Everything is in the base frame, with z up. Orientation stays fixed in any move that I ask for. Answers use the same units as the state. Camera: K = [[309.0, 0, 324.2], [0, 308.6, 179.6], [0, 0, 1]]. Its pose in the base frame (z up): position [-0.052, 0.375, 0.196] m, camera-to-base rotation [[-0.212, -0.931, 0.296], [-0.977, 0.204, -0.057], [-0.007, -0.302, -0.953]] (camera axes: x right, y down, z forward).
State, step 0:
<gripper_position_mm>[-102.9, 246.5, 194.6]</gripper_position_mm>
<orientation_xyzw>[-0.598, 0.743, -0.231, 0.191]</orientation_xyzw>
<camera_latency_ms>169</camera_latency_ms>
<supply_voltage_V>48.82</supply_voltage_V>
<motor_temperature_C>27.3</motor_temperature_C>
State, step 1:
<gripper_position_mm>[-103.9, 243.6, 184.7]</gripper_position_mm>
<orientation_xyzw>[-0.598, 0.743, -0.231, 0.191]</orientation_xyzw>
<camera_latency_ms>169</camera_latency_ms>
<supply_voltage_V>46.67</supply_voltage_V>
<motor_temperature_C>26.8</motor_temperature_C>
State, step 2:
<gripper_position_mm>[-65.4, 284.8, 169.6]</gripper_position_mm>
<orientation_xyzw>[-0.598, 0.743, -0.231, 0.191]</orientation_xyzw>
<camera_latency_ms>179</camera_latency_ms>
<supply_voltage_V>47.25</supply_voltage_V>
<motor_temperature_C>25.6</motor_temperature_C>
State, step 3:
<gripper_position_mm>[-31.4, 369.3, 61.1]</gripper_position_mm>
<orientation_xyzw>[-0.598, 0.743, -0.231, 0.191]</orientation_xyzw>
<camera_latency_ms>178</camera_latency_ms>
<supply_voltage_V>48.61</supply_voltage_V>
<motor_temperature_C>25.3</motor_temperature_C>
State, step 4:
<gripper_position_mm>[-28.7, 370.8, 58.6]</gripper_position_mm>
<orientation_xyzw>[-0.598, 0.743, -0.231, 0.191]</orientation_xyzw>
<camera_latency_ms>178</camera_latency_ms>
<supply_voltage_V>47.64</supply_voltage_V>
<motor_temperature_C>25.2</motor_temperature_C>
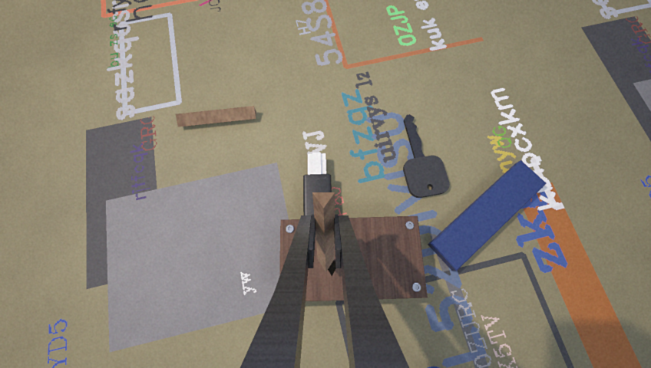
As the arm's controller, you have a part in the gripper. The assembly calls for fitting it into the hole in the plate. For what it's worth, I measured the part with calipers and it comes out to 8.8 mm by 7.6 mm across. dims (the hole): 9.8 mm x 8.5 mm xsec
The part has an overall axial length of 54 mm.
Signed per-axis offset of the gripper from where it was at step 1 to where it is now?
[75.2, 127.2, -126.1]
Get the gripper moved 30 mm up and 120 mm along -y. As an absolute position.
[-28.7, 250.8, 88.6]
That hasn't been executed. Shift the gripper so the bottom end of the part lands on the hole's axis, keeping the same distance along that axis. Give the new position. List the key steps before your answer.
Now at [-28.7, 370.8, 58.6]
Move by [-1.5, -2.8, 0.0]
x: -28.7 - 1.5 = -30.2
y: 370.8 - 2.8 = 368.0
z: 58.6 + 0.0 = 58.6
So: [-30.2, 368.0, 58.6]
